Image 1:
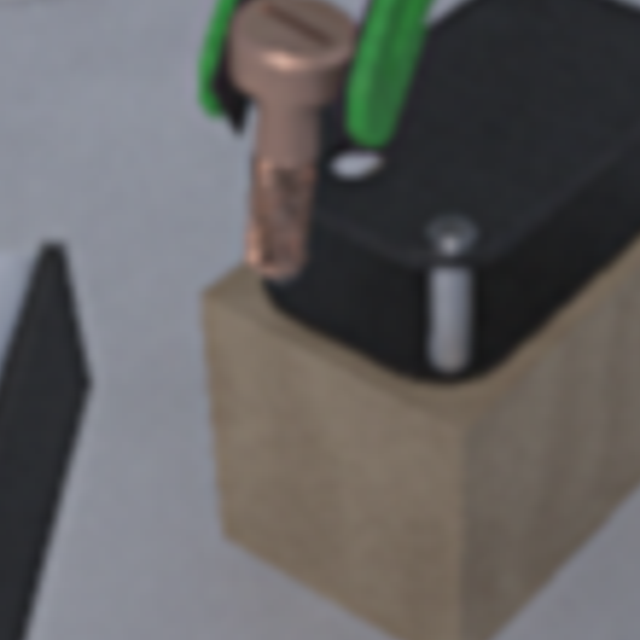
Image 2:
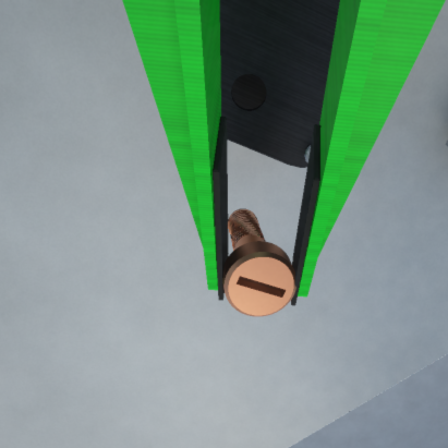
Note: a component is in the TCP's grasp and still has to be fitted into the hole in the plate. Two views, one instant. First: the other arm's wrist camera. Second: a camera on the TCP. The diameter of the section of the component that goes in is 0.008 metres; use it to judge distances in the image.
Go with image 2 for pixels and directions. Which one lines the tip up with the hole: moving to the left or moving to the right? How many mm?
2.4 mm right
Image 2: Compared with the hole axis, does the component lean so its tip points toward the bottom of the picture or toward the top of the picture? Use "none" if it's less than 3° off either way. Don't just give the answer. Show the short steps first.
Tip at [242, 222]
30 mm back along its center line: [257, 274]
If it were straight, that would be at [240, 273]
The difference has a component of 1.2 px toward the bottom of the picture
At about 4.19 px/mm, that's 1.2 / 4.19 = 0.3 mm
Its rear end leans asin(0.3 / 30) = 1° that way, so its tip points toward the top of the picture
Final answer: none
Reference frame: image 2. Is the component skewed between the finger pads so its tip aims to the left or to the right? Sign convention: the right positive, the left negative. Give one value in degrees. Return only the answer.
-10
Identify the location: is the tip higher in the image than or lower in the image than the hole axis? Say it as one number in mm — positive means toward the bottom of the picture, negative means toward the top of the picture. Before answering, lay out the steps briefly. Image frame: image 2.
Tip at [242, 222], hole at [248, 92]
Gap along the axis ≈ 5.9 mm
Pushed straight in, it lands at [242, 214]
Its miss has a component of 121.2 px toward the bottom of the picture
Scale that way ≈ 3.88 px/mm
Offset = 121.2 / 3.88 = 31.2 mm
Final answer: 31.2
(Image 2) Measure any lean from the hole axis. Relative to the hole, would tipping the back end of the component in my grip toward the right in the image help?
No
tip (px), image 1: [274, 256]
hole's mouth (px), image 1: [359, 157]
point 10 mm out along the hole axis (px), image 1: [358, 99]
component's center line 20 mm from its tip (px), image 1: [286, 132]
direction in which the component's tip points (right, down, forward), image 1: [-0.15, 0.83, 0.54]
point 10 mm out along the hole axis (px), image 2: [248, 99]
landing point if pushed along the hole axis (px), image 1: [276, 292]
